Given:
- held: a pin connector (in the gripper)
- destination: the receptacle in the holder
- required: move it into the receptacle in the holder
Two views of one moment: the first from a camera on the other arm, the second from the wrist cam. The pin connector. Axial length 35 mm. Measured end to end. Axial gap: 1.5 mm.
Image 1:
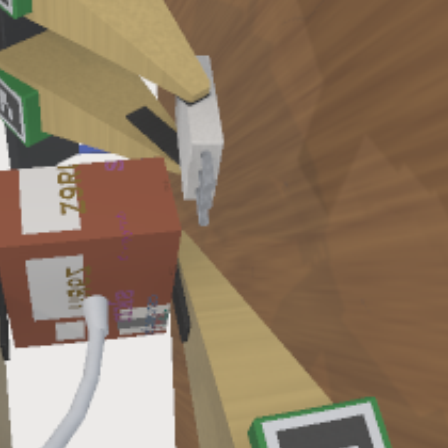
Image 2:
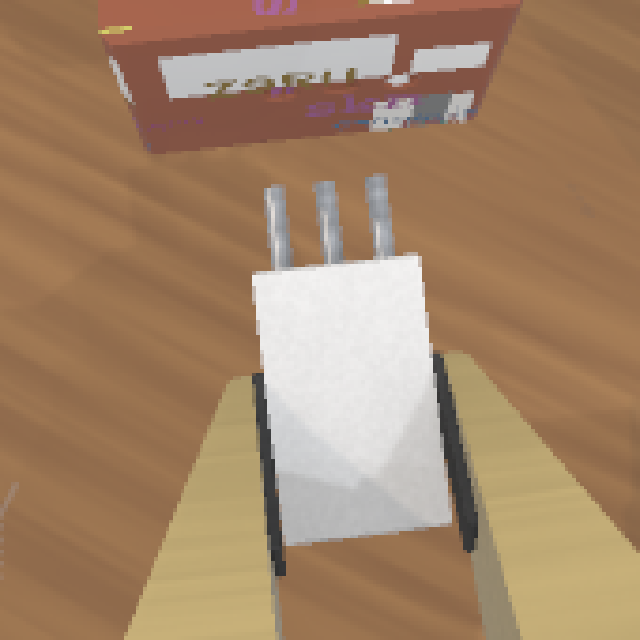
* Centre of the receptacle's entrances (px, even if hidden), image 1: (84, 227)
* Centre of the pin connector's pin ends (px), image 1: (207, 205)
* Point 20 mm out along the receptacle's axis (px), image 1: (73, 149)
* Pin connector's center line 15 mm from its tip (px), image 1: (199, 147)
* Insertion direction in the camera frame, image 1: [0.11, 0.73, -0.68]
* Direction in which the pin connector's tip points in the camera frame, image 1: [-0.02, 0.73, -0.68]
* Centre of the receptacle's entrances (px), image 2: (341, 87)
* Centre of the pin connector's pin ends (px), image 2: (324, 182)
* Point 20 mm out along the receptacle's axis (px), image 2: (372, 327)
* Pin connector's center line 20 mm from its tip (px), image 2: (348, 383)
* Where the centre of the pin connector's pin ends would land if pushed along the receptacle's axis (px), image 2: (322, 168)
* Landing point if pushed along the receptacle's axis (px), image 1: (208, 211)

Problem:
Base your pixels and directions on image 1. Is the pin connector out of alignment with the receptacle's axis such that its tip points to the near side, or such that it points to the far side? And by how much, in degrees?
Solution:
1 deg to the near side

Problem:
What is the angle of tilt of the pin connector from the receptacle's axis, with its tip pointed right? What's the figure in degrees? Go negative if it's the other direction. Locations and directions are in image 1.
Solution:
-7

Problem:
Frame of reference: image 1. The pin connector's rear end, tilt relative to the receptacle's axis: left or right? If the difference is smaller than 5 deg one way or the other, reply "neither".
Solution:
Right

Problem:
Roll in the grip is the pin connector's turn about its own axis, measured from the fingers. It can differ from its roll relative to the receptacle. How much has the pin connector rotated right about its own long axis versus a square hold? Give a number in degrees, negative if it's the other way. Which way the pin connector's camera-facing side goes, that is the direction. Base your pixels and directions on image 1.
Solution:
0

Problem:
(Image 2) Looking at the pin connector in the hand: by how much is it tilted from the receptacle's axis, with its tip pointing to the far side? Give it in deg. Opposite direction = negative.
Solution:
-7
